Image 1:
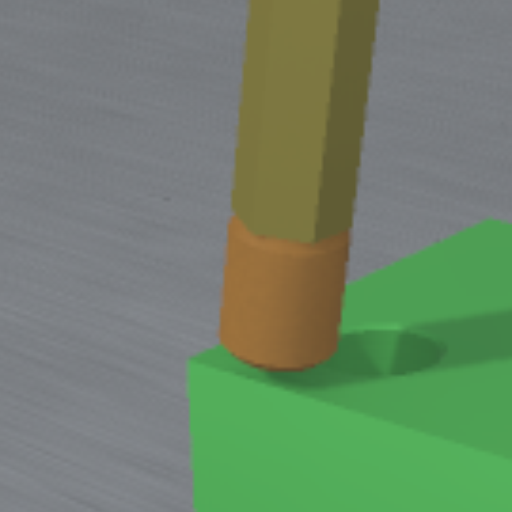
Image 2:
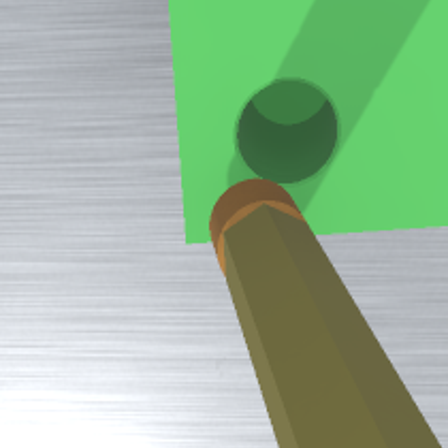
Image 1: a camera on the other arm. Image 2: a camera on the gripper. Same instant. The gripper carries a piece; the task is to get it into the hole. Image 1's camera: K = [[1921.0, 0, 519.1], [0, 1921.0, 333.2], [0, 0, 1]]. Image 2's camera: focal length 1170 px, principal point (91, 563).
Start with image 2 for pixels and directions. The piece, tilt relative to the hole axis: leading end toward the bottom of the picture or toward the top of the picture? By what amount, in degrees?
2 degrees down
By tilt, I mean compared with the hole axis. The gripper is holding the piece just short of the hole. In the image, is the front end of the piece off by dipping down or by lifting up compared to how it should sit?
down
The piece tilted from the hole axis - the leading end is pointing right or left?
left
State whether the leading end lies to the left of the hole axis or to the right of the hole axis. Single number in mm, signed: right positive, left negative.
-3
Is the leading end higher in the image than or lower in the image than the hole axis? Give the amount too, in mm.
9 mm lower
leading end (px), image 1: (277, 349)
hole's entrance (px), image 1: (379, 349)
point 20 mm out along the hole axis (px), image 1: (377, 129)
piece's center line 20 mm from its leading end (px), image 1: (300, 129)
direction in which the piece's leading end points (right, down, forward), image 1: [-0.15, 0.88, 0.44]
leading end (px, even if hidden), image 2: (252, 221)
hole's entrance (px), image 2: (286, 134)
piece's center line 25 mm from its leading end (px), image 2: (282, 288)
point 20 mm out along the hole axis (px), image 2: (284, 178)
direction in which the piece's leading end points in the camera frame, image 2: [0.01, -0.51, 0.86]
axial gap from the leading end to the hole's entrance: 2 mm
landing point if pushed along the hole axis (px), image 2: (253, 216)
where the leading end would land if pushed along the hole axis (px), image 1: (278, 371)
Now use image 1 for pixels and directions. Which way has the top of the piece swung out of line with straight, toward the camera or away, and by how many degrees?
Toward the camera, 5°
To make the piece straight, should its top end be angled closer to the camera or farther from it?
It should be angled farther from the camera.
